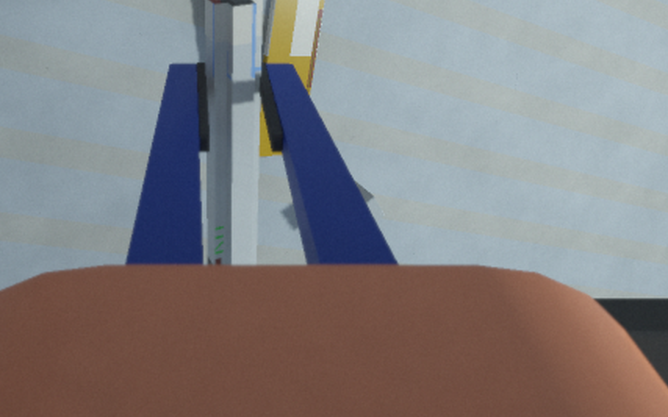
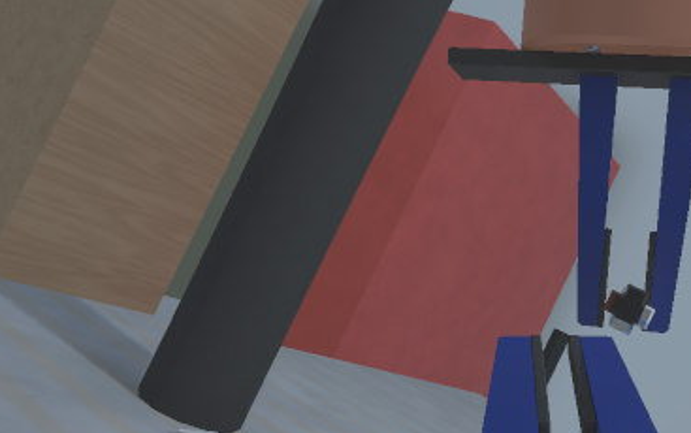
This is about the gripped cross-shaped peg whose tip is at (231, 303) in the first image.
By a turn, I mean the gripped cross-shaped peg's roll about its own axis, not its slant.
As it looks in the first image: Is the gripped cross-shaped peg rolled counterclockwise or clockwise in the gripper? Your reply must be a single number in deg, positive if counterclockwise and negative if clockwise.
+20
